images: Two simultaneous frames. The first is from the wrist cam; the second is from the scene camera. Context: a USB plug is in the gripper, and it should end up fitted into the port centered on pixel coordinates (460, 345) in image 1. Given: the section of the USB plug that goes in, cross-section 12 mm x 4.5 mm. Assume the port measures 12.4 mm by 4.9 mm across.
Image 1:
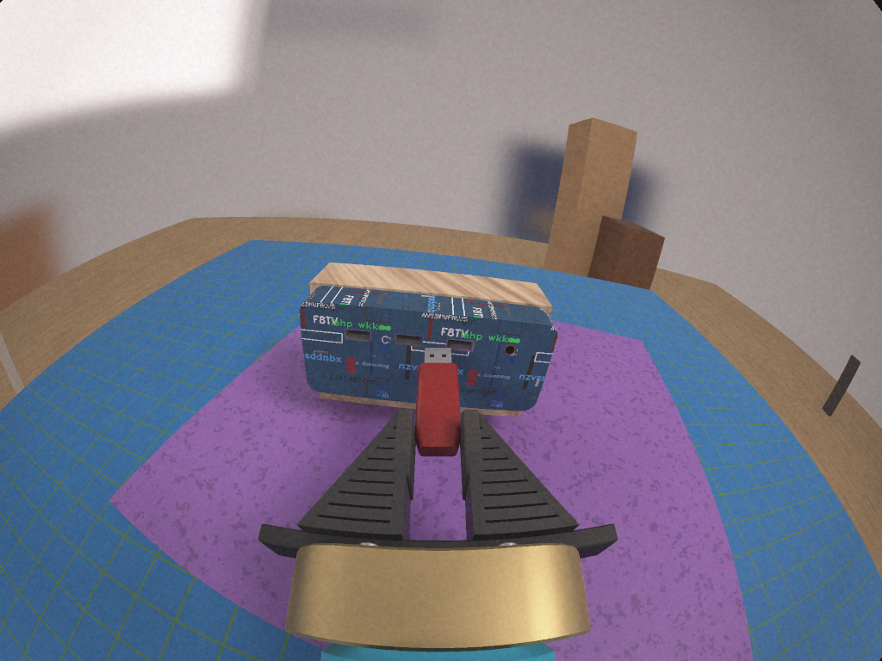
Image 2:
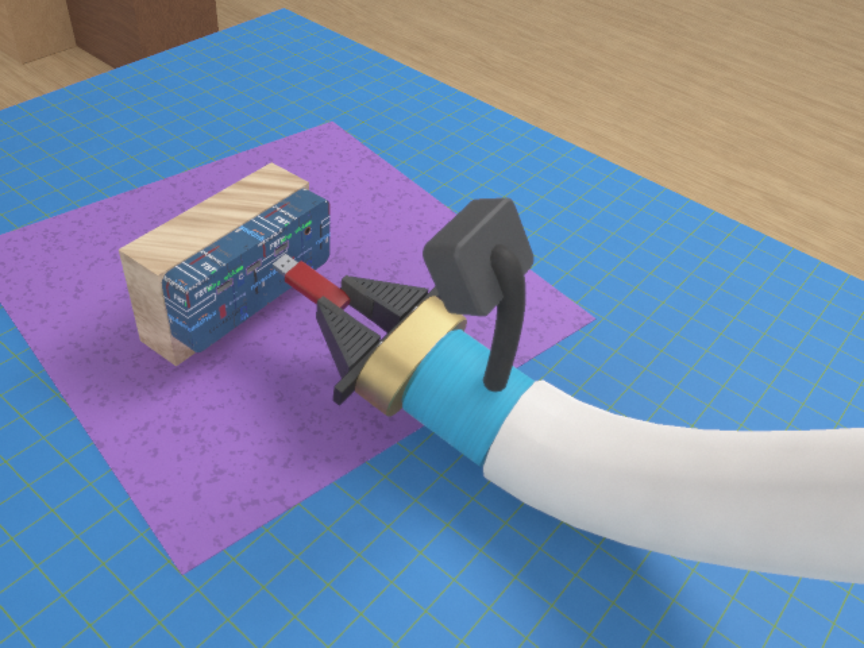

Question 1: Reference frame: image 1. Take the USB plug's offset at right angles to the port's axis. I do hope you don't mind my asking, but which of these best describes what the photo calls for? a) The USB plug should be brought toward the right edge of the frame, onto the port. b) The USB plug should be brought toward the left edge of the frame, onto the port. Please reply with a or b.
a
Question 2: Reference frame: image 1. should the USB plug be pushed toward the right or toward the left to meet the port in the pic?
toward the right
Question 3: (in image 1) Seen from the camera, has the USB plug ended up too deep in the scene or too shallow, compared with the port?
Too shallow
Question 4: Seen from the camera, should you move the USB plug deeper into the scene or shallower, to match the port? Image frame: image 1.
Deeper
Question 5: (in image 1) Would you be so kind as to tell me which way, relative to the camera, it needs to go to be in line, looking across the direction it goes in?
Away from the camera
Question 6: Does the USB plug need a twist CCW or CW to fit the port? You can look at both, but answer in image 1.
It needs a 6° twist CW.
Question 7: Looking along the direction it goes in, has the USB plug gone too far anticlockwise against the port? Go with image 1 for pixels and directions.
Yes
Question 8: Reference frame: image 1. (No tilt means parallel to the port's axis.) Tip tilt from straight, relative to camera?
10° toward the camera.
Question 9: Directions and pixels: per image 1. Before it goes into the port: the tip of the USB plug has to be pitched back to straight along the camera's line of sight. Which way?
Away from the lens
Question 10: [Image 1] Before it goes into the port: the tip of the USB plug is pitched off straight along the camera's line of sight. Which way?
Toward the lens
